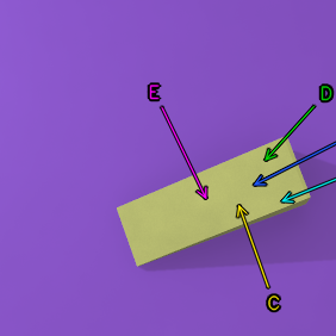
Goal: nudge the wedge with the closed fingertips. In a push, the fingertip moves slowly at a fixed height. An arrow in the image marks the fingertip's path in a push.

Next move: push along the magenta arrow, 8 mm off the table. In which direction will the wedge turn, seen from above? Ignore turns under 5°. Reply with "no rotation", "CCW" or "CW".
CCW
